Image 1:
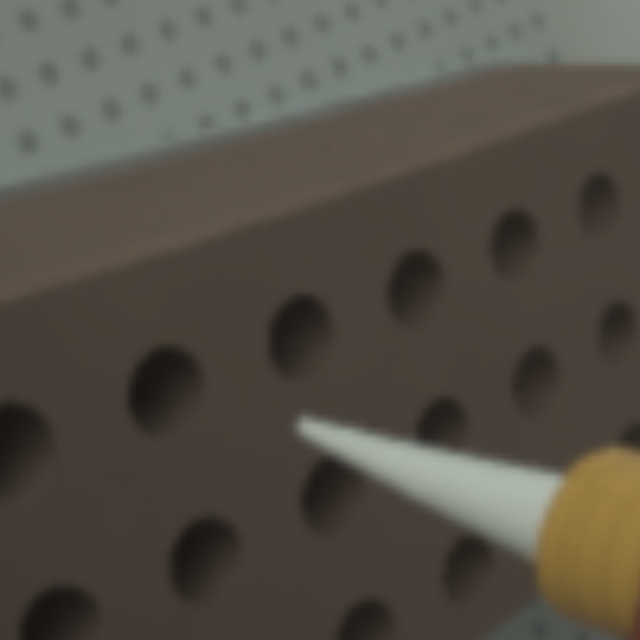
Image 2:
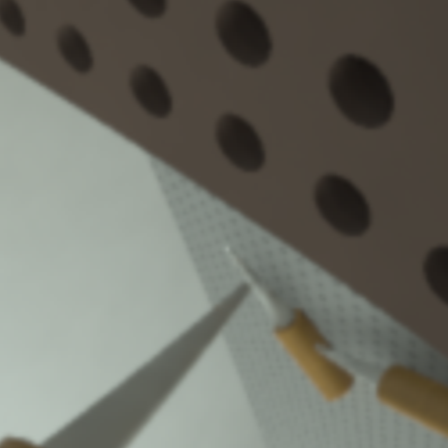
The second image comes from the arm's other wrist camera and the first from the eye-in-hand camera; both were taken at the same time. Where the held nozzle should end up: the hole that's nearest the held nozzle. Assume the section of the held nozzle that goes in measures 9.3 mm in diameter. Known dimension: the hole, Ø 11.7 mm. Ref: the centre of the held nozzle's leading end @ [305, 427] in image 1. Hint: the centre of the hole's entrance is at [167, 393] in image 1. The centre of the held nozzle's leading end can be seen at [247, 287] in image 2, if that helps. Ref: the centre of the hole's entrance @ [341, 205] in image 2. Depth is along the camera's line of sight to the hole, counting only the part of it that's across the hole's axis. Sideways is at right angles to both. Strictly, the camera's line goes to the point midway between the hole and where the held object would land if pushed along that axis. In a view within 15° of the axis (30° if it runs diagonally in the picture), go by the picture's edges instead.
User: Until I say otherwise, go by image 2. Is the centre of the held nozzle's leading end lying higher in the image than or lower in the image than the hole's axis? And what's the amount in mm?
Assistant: 0.3 mm higher
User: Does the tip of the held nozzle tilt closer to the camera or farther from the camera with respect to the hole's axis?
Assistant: Farther
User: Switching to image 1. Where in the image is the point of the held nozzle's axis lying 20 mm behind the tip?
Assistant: [430, 477]
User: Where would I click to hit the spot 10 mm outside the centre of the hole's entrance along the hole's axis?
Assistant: [221, 409]
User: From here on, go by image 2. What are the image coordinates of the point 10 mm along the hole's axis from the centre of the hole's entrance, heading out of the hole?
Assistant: [304, 239]
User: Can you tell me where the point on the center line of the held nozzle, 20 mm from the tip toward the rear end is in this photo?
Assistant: [162, 375]
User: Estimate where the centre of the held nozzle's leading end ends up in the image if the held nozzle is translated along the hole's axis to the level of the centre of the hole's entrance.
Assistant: [339, 205]
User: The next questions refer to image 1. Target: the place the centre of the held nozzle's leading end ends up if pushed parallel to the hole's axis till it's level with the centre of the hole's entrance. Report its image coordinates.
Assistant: [169, 390]
